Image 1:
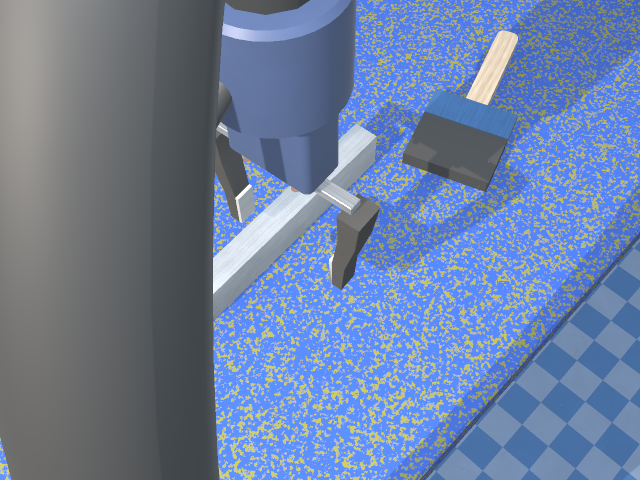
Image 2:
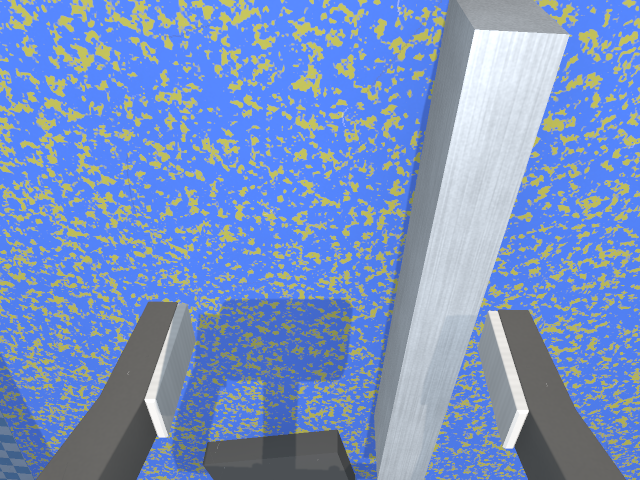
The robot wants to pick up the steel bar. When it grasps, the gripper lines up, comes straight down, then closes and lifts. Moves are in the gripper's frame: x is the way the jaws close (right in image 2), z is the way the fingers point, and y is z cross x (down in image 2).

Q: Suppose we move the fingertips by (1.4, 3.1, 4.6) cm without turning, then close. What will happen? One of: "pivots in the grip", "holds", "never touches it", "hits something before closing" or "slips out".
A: holds
